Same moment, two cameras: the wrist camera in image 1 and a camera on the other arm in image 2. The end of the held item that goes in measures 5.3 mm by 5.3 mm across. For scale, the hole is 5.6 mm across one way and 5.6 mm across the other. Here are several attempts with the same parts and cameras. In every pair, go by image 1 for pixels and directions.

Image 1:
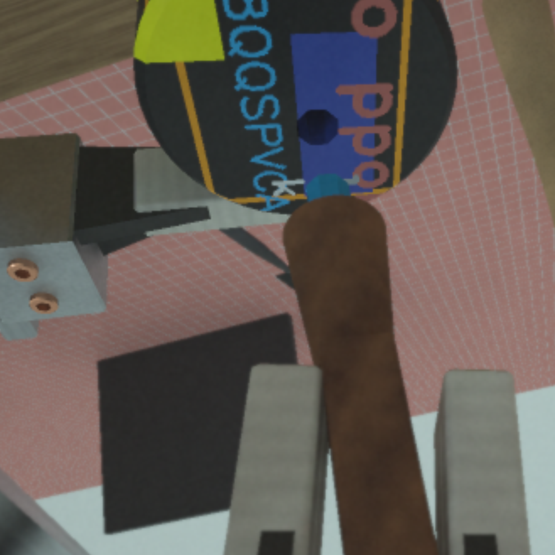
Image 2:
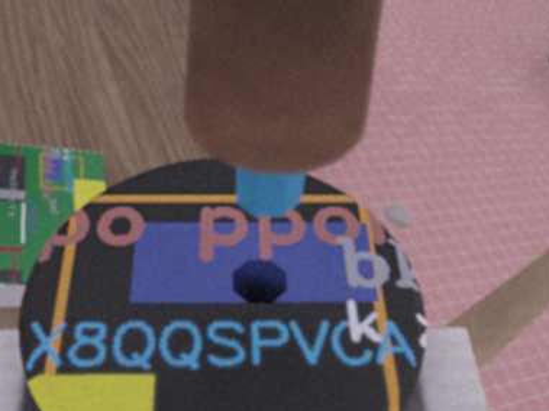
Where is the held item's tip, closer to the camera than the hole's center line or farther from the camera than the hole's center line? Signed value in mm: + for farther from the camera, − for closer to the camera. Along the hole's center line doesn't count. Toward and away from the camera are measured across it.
0.0
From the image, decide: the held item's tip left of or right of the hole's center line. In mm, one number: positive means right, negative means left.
0.0
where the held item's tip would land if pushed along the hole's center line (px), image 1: (317, 127)
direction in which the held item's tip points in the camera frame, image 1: [-0.18, -0.84, 0.51]

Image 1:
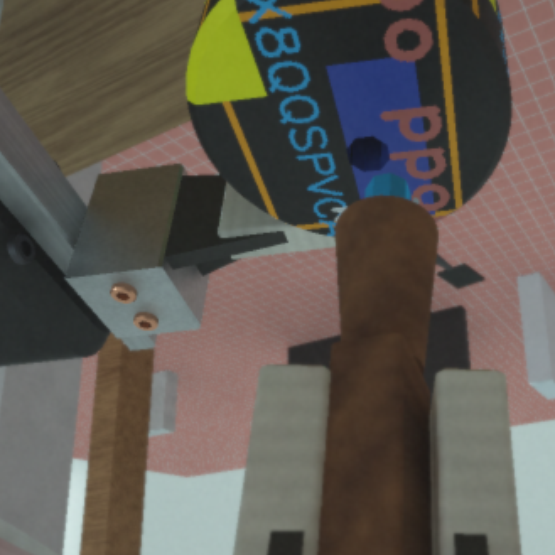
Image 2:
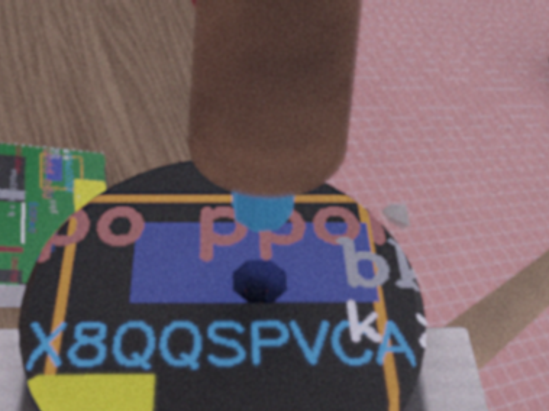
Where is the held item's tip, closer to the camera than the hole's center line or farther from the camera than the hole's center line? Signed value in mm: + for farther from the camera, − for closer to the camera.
-0.7
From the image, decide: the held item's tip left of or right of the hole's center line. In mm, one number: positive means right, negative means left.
2.8
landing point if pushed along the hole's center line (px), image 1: (389, 151)
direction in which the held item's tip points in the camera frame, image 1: [0.00, -0.85, 0.52]

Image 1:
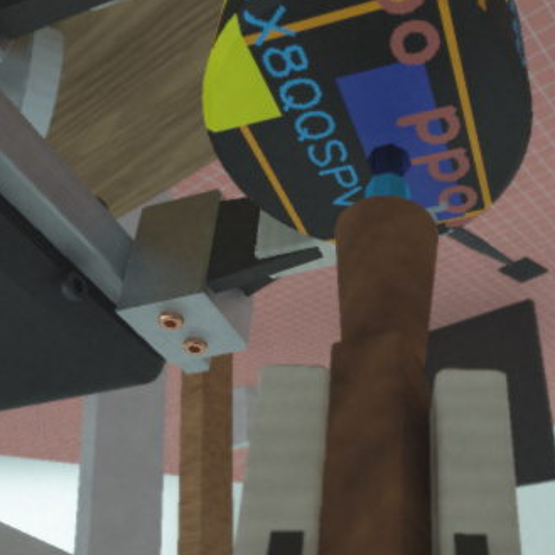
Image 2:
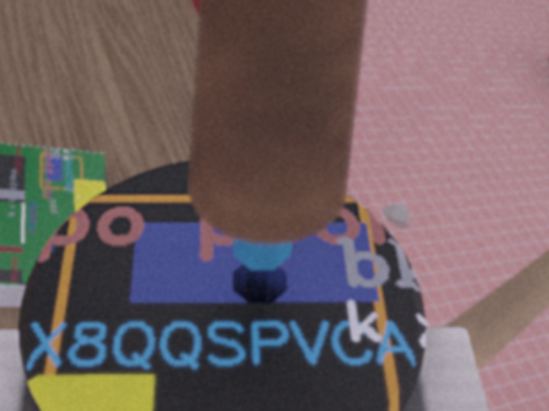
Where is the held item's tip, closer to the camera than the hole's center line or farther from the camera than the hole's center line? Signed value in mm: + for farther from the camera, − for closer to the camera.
-0.1
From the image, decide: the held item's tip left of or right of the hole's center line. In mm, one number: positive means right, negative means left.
0.0
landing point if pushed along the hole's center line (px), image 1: (388, 161)
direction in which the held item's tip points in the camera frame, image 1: [0.00, -0.85, 0.52]

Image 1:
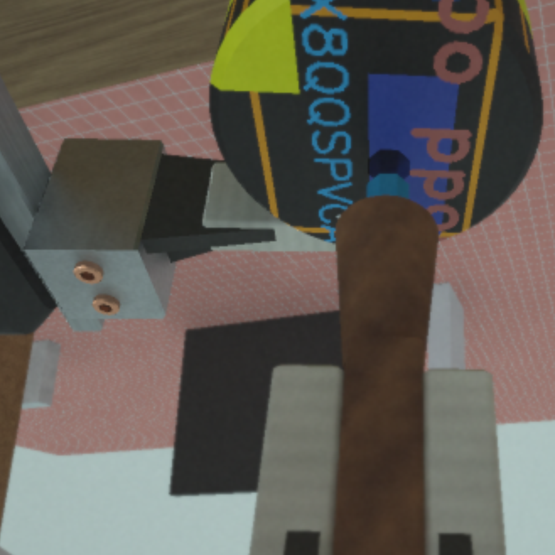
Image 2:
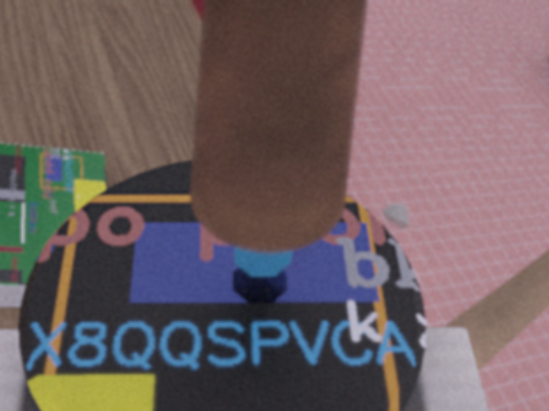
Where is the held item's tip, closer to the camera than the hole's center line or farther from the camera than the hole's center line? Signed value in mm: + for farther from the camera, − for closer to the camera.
0.0
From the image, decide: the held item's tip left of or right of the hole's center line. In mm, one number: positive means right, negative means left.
0.0
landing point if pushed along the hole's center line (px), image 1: (388, 167)
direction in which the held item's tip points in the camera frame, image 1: [0.00, -0.85, 0.52]

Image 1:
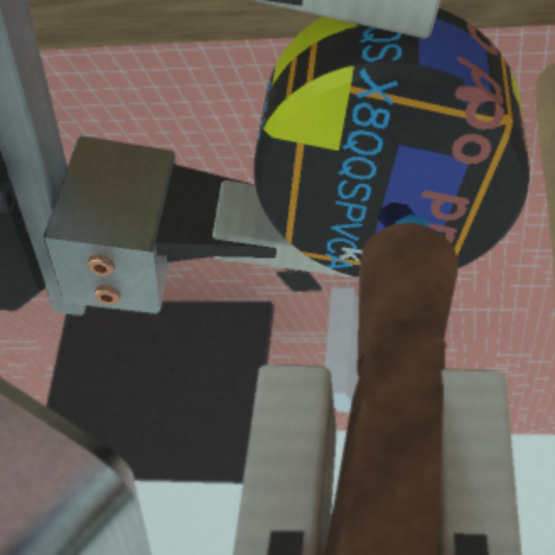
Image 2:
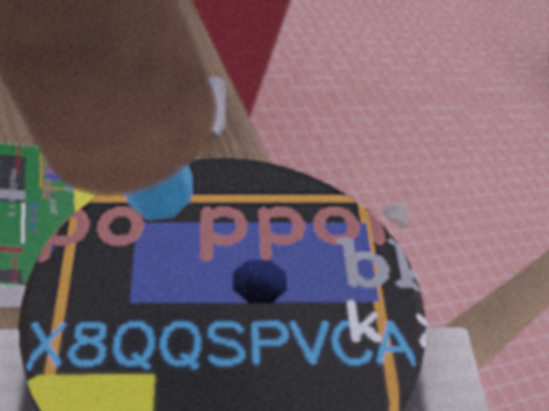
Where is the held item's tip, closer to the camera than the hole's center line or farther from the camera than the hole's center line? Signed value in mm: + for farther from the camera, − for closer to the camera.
-8.5
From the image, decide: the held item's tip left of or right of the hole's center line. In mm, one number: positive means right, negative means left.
2.4
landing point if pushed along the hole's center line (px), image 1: (412, 173)
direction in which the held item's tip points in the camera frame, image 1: [0.07, -0.71, 0.70]

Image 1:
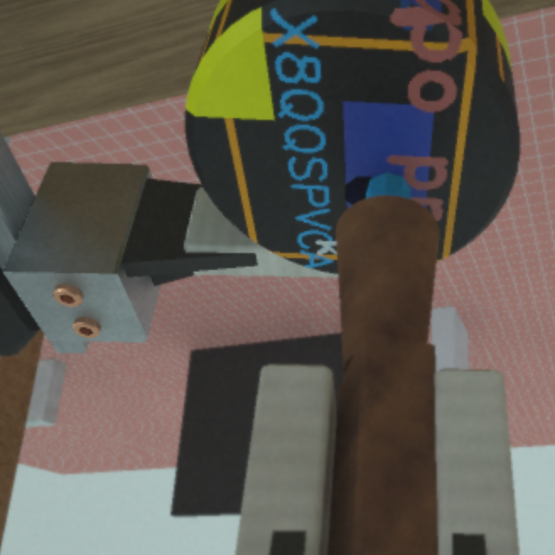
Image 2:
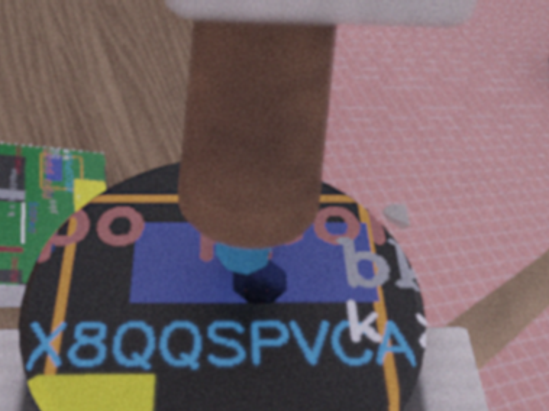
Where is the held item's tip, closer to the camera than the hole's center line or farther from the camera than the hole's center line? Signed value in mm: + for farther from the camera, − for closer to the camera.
-1.8
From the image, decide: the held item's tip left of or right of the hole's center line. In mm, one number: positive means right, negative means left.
2.8
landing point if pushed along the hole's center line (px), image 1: (389, 184)
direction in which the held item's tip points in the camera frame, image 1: [0.00, -0.85, 0.52]
